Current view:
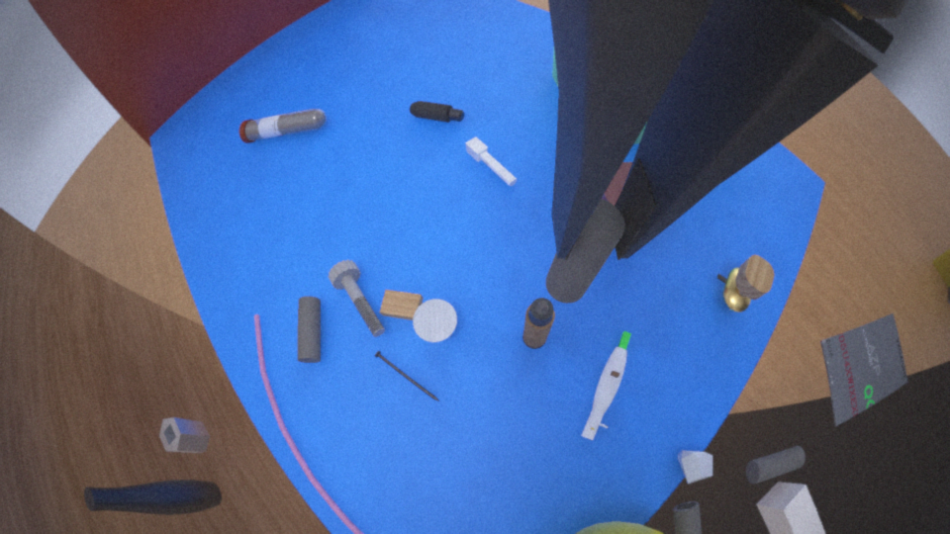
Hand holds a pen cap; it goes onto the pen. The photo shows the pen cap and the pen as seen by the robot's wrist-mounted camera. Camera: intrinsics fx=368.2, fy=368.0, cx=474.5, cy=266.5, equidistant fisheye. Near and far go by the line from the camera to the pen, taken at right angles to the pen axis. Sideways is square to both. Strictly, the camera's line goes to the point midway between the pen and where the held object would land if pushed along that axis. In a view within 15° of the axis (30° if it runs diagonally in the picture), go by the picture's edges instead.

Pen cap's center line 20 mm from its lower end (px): (577, 262)

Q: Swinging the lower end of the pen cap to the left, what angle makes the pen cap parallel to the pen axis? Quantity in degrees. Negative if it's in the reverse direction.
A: -4

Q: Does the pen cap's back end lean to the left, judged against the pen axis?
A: No
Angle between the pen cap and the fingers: 0 degrees
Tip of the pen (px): (543, 304)
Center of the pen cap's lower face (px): (565, 284)
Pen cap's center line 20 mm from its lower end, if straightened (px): (572, 264)

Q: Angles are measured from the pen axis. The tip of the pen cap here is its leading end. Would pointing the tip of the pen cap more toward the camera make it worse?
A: Yes

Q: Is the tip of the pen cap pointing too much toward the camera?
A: Yes
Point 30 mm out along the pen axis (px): (548, 282)
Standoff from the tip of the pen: 30.2 mm
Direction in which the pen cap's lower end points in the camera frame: [0.00, 0.46, 0.89]
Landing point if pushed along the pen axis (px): (557, 306)
